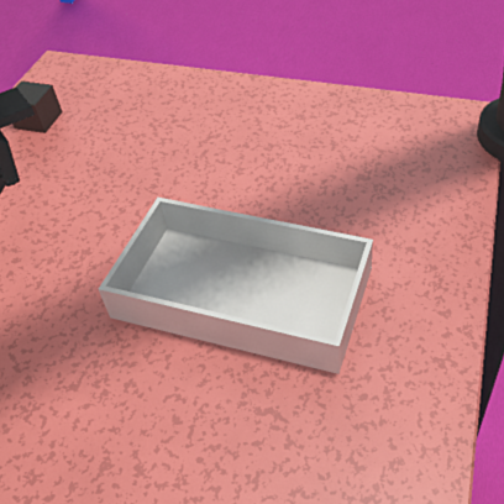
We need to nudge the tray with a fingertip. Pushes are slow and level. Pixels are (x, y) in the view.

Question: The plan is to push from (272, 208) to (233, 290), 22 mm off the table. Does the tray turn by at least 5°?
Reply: No
